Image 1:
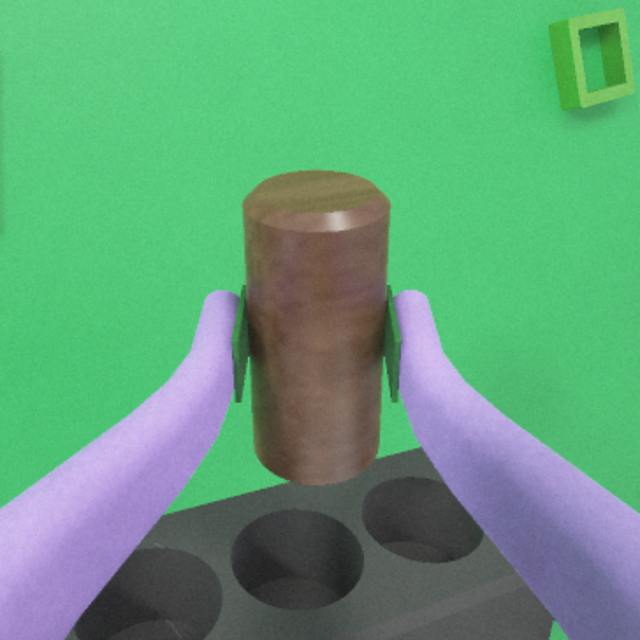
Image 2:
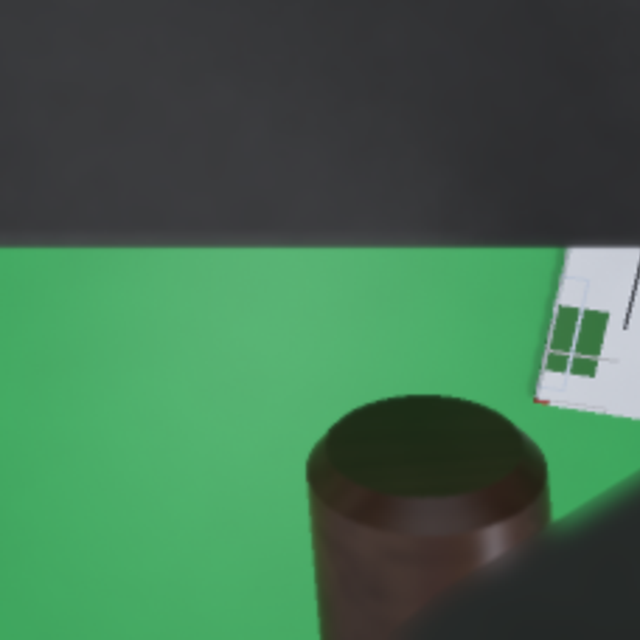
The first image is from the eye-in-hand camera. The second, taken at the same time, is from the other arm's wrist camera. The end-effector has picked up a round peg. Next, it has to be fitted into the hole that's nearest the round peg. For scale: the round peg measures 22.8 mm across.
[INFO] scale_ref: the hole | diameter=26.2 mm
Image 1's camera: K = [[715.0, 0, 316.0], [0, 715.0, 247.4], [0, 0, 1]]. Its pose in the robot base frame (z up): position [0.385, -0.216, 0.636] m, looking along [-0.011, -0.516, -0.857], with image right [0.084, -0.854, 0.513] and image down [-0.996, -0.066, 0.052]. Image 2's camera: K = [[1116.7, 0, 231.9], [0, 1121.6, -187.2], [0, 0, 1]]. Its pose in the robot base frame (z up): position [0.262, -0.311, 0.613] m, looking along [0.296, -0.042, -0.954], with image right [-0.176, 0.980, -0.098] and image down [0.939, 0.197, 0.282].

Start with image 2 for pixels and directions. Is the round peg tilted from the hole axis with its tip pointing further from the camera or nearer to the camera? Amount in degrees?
further, 2 degrees
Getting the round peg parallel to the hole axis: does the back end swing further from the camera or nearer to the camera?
further
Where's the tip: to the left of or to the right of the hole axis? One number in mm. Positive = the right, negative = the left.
-1.4
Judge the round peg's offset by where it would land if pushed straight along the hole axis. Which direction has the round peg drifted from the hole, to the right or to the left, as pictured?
It has drifted to the left.
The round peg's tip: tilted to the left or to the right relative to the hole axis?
left
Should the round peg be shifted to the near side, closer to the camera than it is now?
No
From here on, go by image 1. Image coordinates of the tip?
[316, 448]
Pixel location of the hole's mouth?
[297, 555]
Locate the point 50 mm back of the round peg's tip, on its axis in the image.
[316, 190]
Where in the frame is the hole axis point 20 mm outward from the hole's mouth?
[302, 470]
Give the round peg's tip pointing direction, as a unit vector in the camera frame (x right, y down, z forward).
[0.00, 0.91, 0.42]
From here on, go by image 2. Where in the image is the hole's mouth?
[437, 165]
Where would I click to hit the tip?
[422, 441]
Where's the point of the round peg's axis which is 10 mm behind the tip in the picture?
[432, 549]
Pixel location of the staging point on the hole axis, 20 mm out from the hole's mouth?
[437, 371]
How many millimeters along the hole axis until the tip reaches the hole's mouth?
25.8 mm
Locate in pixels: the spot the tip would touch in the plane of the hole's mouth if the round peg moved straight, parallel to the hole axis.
[423, 172]
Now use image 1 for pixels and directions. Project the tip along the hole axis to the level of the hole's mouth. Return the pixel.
[309, 559]
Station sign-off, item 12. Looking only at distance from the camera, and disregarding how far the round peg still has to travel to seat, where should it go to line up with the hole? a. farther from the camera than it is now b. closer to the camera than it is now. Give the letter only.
a
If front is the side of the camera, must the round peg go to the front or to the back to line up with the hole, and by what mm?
To the back, 0.9 mm.
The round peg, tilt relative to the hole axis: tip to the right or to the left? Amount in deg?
right, 3 degrees
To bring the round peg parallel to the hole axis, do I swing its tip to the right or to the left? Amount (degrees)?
left, 3 degrees
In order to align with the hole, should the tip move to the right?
no
